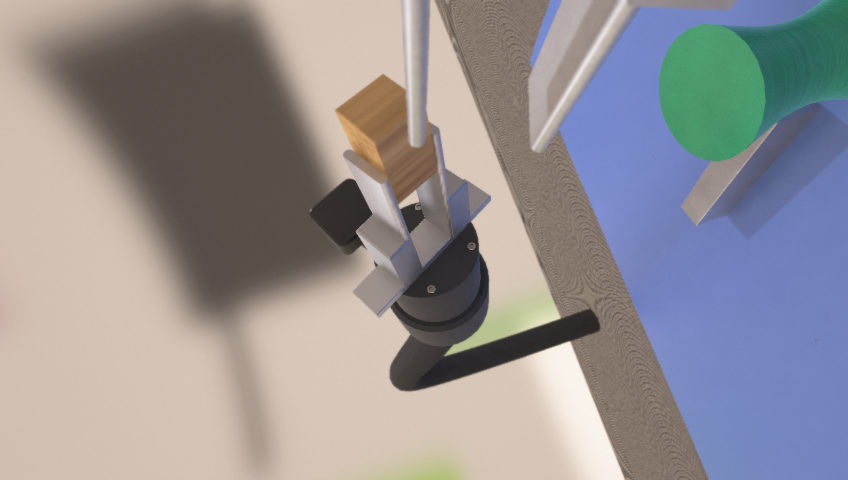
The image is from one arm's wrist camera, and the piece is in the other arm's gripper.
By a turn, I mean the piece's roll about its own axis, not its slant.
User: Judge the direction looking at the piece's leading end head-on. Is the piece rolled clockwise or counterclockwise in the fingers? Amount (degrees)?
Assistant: 4 deg clockwise
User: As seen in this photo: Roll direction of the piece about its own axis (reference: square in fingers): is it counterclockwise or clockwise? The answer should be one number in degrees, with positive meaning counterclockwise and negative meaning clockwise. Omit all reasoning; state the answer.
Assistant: -4
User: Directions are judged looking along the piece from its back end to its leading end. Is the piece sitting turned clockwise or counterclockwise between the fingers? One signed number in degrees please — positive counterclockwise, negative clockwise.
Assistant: 4
